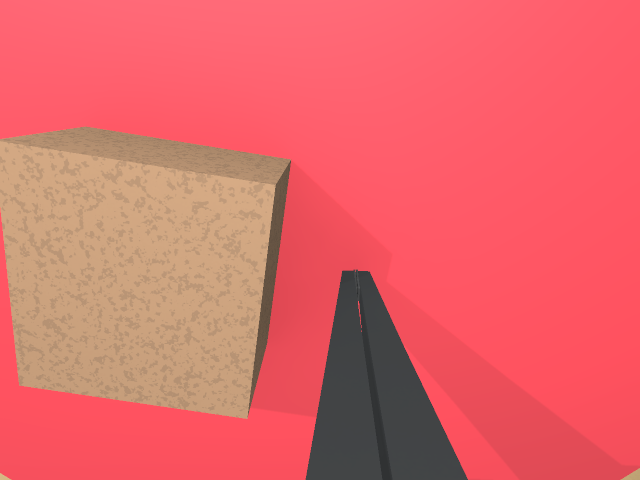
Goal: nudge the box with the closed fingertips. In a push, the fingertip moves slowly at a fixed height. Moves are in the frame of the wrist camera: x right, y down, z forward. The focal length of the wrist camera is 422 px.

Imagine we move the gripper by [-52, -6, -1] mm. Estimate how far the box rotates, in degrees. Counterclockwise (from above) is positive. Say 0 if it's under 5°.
0

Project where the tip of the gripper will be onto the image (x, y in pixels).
[217, 258]

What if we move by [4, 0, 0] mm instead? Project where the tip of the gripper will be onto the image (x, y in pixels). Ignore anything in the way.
[366, 275]

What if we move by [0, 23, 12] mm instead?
[352, 328]
